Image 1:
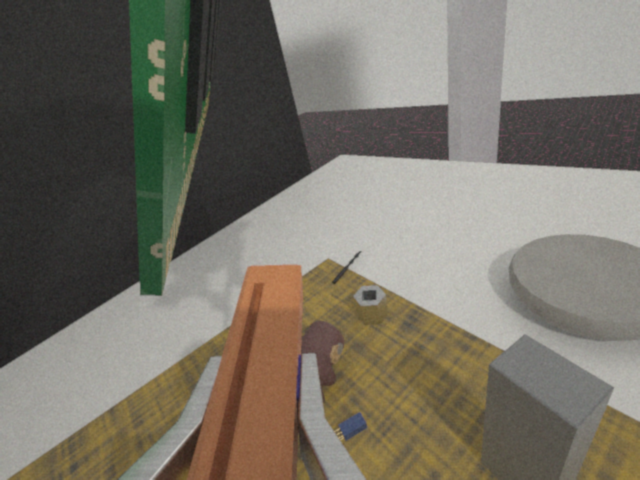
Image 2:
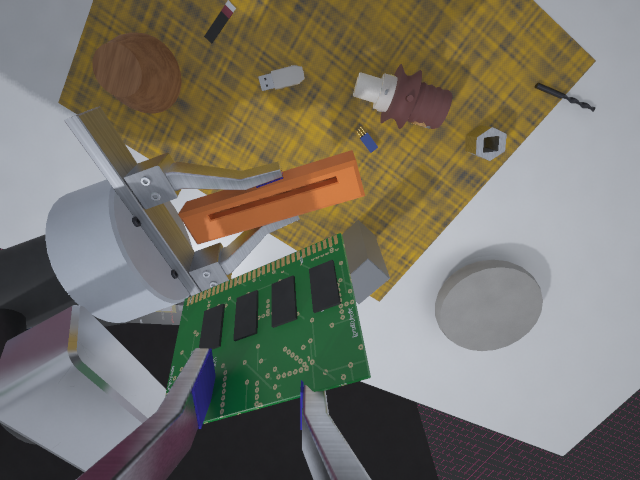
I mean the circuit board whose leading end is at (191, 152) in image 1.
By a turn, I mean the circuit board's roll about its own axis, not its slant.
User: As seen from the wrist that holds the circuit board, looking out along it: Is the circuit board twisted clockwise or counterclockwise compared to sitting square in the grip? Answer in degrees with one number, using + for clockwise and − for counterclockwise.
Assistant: -29
